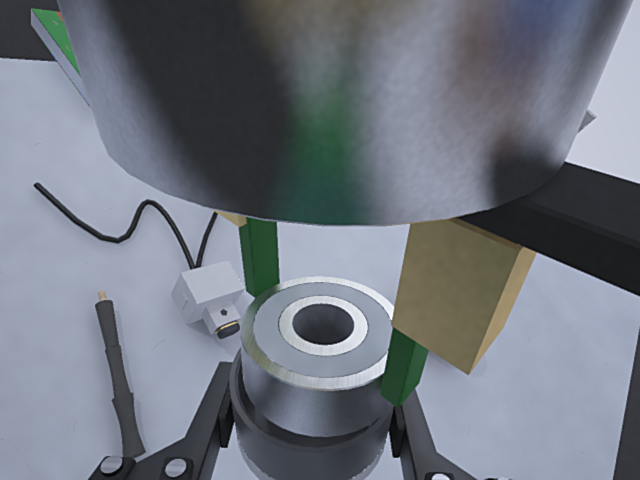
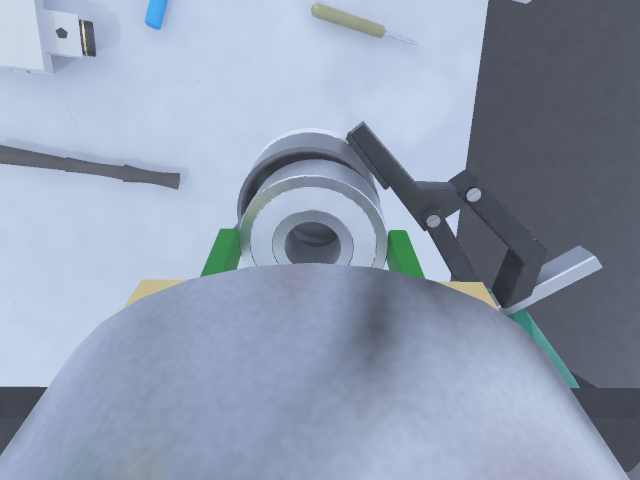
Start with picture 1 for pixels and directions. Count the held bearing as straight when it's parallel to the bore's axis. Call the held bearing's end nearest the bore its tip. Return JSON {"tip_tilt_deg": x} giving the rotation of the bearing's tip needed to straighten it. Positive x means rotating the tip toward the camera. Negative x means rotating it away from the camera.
{"tip_tilt_deg": -4}
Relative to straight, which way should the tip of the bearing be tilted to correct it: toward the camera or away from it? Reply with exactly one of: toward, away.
away
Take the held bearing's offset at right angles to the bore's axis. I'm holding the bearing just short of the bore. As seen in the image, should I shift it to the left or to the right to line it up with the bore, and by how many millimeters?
To the left, 1.9 mm
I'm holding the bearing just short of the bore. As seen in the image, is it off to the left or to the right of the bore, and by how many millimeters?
To the right, 1.9 mm
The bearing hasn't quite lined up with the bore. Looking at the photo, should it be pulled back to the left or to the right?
It should be pulled back to the left.
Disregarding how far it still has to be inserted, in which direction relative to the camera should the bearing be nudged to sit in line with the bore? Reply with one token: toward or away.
away
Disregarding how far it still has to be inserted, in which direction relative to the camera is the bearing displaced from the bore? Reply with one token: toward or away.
toward
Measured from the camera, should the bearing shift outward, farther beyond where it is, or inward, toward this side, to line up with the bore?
Outward
